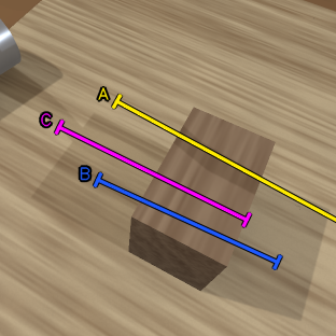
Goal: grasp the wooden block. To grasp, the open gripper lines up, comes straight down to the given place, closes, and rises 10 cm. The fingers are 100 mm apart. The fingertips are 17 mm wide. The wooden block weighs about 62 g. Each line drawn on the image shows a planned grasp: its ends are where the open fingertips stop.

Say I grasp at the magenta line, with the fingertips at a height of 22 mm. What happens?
It's held firmly, and lifts cleanly.
